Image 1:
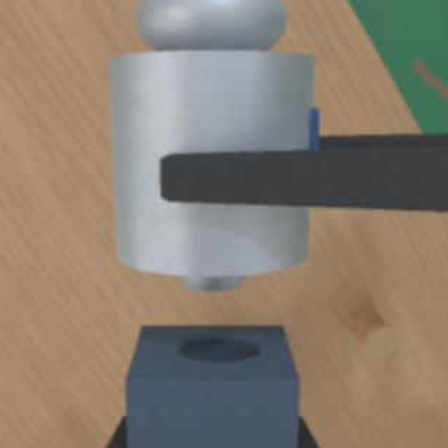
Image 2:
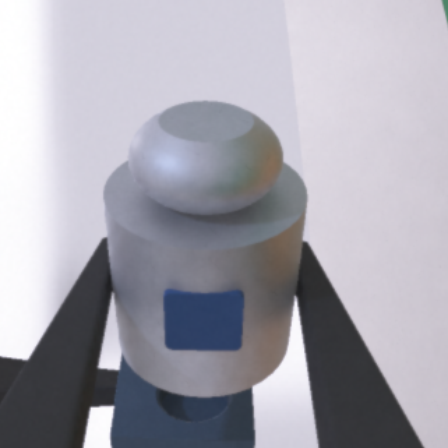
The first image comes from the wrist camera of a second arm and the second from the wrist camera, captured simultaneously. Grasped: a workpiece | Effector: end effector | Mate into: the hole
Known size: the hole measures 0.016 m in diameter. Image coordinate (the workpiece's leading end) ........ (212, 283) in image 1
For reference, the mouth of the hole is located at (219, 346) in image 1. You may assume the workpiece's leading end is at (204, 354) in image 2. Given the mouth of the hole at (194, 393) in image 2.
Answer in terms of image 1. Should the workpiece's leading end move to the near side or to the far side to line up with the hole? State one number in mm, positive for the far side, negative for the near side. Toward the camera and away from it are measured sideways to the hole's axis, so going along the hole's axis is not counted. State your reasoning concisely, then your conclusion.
Image 1: tip at (212, 283), hole at (219, 346)
Image 2: tip at (204, 354), hole at (194, 393)
Let g be the gap along the axis, d the offset away from image 1's camera, and s the offset to the right in image 1
s ≈ -1.3 mm
In image 1 it looks 12.0 mm out along the axis: 0.94 g + 0.33 d = 12.0
In image 2 it looks 2.1 mm across the axis (right is positive): 1.0 d - 0.02 s = 2.1
Solving: g = 12.0 mm, d = 2.1 mm
Answer: -2.1
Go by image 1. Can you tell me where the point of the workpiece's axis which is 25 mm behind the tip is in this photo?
(211, 153)
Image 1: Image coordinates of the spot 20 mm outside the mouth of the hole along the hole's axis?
(219, 245)
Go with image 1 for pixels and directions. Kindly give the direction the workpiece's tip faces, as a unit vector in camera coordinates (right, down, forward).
[0.01, 0.98, 0.20]
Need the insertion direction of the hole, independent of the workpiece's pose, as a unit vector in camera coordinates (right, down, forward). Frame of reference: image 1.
[0.00, 0.98, 0.19]
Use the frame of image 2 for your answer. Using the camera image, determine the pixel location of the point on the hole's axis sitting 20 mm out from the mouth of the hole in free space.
(194, 332)
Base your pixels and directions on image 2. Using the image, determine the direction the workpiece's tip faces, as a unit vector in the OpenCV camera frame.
[-0.01, 0.93, 0.37]
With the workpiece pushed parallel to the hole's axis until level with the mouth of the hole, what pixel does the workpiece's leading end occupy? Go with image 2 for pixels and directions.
(203, 389)
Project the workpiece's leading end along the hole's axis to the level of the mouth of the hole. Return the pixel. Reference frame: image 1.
(212, 342)
